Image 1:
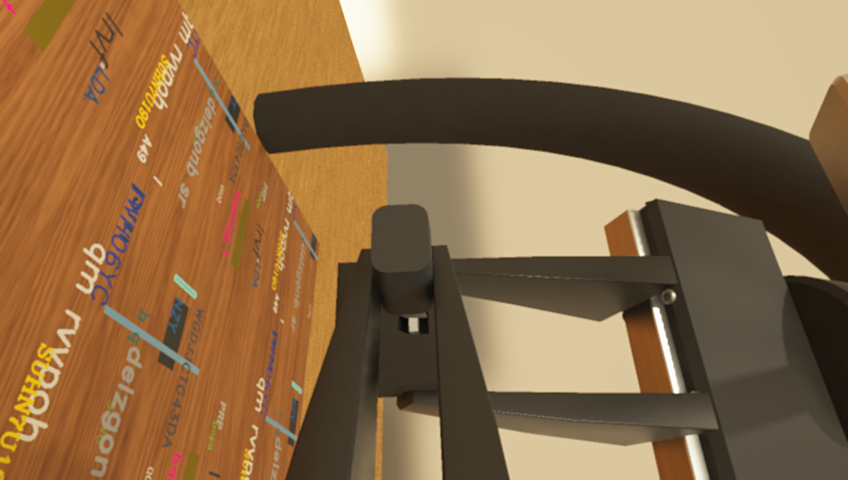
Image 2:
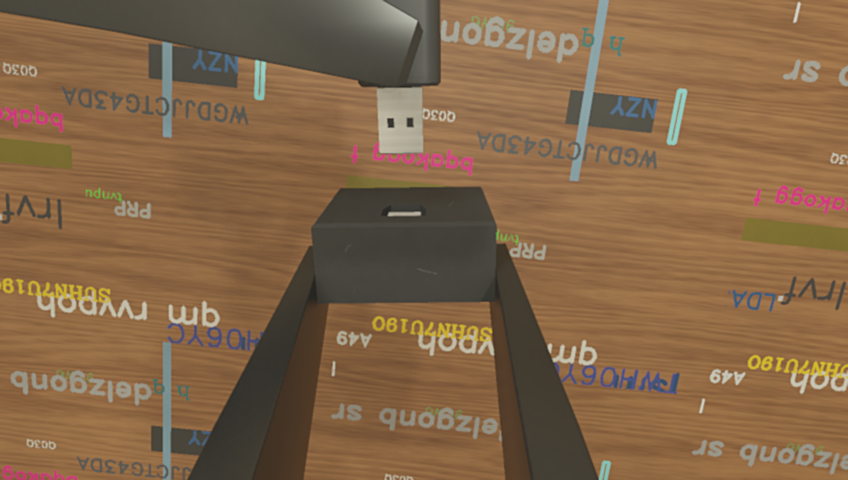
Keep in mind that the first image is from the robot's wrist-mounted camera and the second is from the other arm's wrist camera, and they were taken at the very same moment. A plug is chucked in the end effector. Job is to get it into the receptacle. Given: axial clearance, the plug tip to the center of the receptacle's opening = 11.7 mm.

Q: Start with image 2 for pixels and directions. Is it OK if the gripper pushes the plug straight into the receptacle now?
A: Yes. It's lined up and straight, so push it straight in.
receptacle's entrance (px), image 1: (413, 318)
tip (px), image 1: (410, 302)
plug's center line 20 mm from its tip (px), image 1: (405, 268)
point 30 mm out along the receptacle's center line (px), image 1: (405, 271)
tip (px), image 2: (402, 150)
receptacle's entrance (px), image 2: (404, 210)
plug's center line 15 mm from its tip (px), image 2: (399, 68)
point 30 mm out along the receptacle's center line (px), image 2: (399, 49)
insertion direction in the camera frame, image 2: [0.02, 0.95, 0.32]
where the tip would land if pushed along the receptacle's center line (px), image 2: (404, 210)
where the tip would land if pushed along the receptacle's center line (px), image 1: (413, 318)
